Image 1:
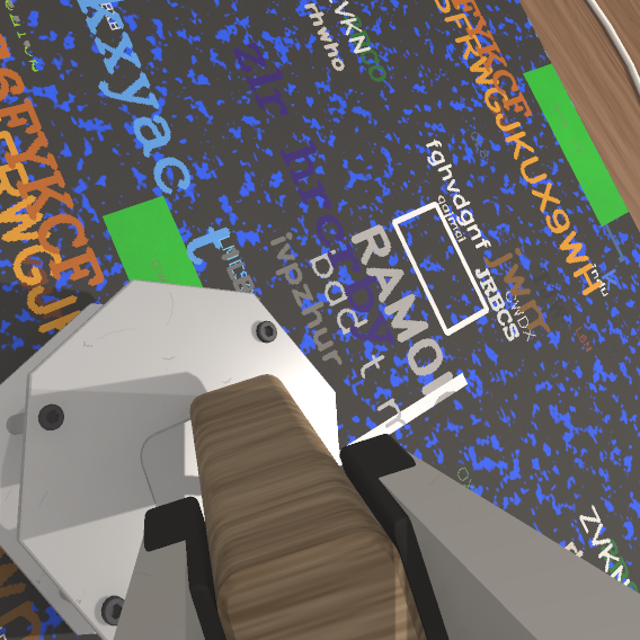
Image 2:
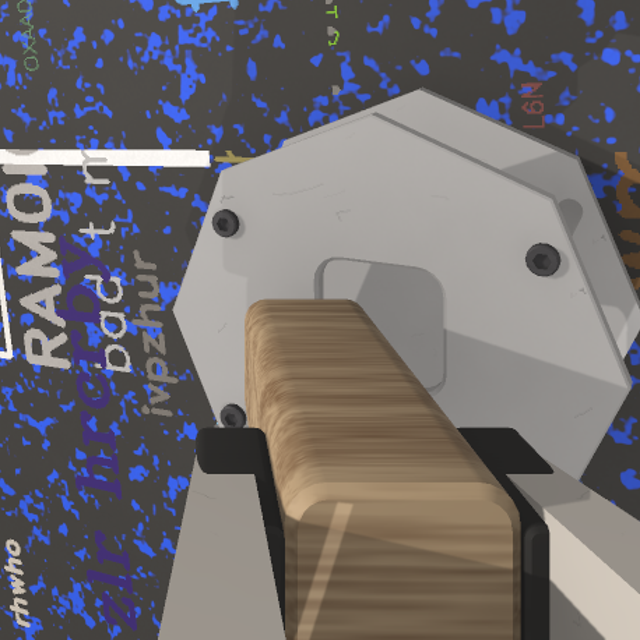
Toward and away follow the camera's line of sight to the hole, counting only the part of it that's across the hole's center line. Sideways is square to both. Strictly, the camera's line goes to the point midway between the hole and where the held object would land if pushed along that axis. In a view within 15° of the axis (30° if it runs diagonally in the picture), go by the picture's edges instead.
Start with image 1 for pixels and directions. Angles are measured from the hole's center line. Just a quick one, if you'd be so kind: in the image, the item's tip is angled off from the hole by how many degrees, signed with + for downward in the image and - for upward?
-18°
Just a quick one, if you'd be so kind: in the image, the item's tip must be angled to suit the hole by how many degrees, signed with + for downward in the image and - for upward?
+18°
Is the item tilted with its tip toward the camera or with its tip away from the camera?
It's tilted 25° with its tip away from the camera.
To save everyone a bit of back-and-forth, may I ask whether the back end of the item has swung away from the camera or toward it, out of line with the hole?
Toward
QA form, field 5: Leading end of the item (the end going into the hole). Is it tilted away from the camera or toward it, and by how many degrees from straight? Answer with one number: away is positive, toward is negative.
25°
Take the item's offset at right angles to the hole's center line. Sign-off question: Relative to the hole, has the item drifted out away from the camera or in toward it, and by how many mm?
Out away from the camera, 9.8 mm
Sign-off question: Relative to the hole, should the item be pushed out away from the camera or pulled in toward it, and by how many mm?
In toward the camera, 9.8 mm
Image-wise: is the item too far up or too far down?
Too far up
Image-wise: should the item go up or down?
Down
